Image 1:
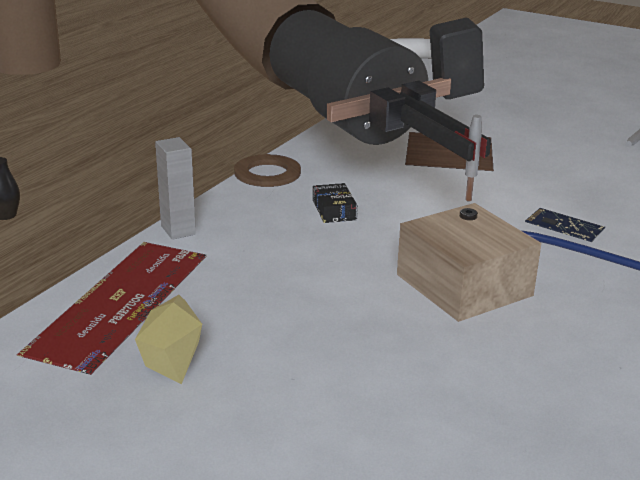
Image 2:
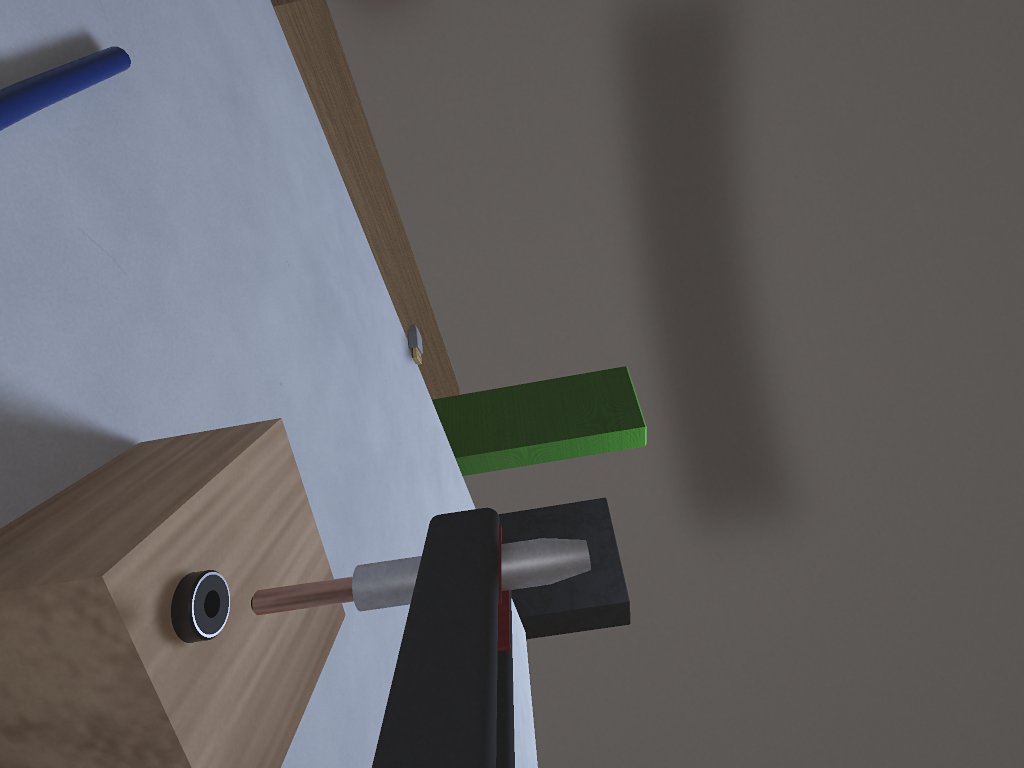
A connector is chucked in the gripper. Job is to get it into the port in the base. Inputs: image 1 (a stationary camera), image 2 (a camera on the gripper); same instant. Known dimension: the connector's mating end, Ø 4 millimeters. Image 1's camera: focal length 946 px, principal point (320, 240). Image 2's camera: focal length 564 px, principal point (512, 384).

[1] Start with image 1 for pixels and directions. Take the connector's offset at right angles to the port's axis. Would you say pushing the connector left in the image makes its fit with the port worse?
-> Yes

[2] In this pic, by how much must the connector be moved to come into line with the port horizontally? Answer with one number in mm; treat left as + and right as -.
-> -0.9 mm

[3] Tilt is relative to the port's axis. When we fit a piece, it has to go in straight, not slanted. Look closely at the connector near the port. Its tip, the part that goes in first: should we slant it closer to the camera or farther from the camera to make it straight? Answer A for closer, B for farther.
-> A

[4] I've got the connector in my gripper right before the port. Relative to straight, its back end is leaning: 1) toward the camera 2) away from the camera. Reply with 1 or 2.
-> 1

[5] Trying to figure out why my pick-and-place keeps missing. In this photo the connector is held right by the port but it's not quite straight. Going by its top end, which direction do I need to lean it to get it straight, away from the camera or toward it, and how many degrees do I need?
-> Away from the camera, 2°
